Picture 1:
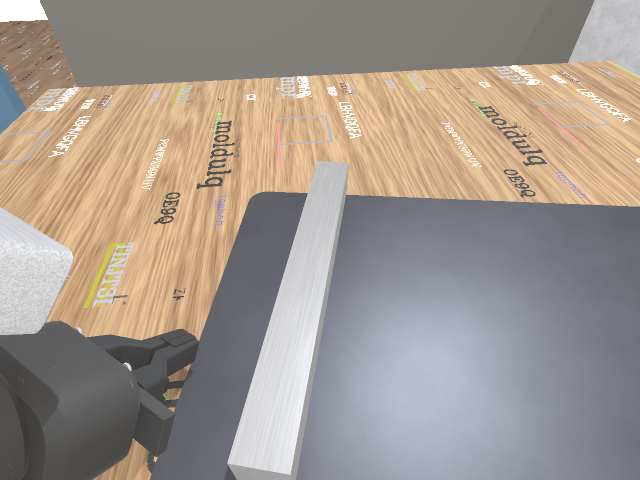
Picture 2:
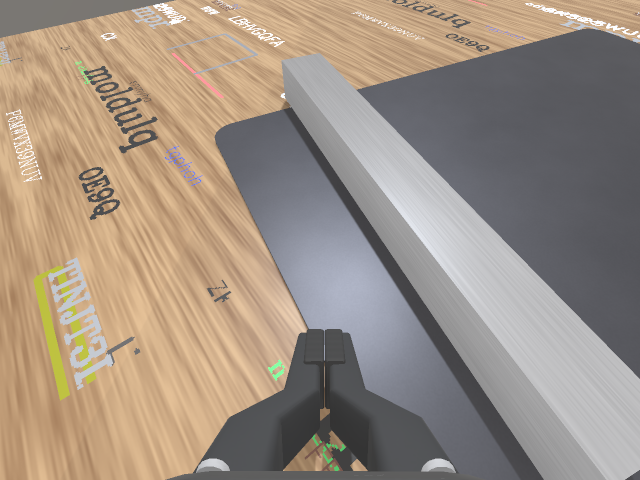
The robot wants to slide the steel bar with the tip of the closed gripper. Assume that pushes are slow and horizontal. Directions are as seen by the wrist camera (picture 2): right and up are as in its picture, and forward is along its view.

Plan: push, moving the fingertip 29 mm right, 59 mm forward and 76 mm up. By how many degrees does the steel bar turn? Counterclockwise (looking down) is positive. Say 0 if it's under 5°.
0
